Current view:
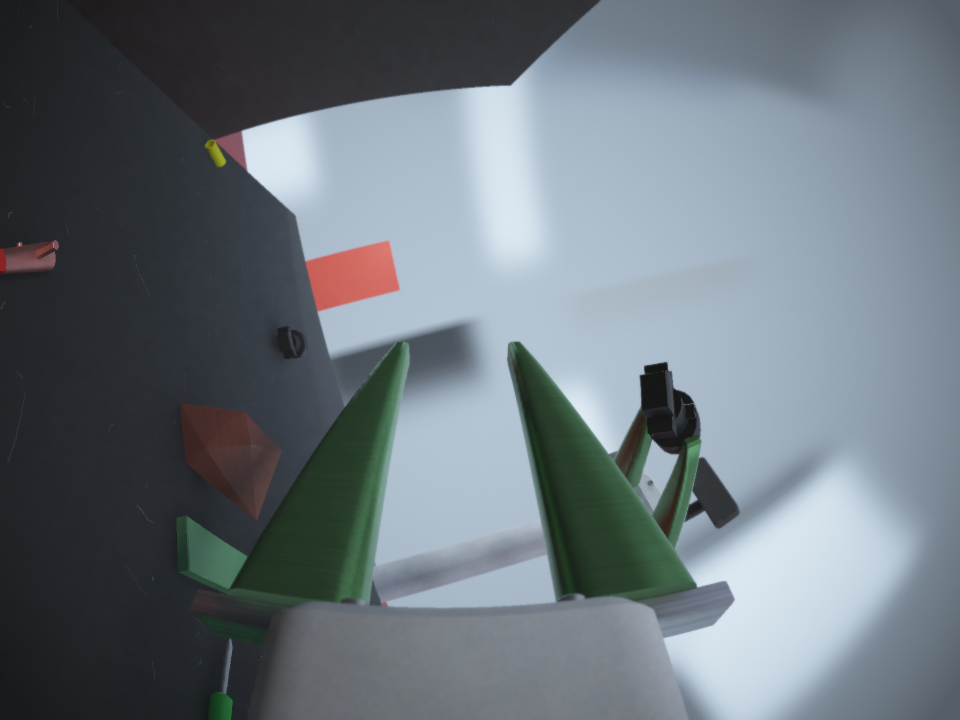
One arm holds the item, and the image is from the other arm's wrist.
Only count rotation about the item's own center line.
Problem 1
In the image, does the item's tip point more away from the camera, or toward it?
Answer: Toward

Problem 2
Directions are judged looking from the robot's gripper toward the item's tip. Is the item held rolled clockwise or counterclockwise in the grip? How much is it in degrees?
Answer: Counterclockwise, 31 degrees
